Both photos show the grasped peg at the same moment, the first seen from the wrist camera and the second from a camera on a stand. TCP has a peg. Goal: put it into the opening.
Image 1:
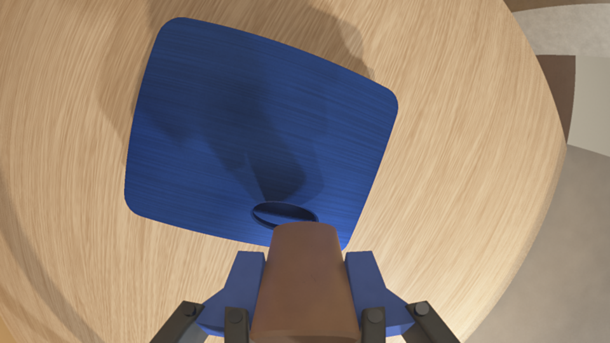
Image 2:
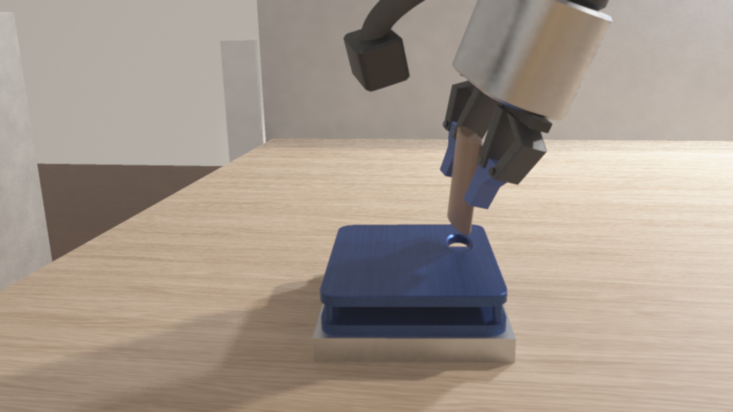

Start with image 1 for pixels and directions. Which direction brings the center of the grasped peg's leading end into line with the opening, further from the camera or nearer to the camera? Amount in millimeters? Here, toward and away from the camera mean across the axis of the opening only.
nearer, 4.6 mm
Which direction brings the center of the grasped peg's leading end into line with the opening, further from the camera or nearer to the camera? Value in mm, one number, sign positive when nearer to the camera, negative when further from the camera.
+4.6
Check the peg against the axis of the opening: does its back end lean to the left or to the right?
left
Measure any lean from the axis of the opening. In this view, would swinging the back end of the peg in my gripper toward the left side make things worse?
Yes
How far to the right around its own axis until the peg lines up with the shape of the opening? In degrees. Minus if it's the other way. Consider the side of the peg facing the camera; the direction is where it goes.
+19
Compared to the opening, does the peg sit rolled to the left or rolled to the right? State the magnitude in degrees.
left, 19°
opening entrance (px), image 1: [285, 218]
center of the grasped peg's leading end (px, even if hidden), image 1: [305, 229]
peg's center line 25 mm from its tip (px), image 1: [305, 263]
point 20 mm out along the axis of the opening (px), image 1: [293, 239]
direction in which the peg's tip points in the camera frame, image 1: [0.00, -0.28, 0.96]
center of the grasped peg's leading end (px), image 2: [458, 224]
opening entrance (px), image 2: [459, 242]
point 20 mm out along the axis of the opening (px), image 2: [459, 211]
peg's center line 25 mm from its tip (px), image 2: [463, 188]
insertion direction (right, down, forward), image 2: [0.02, 0.96, 0.26]
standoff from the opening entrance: 9.6 mm
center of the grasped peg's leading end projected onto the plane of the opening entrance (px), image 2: [458, 239]
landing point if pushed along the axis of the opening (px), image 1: [300, 220]
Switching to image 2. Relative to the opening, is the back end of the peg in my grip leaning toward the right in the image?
Yes
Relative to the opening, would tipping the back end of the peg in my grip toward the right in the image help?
No
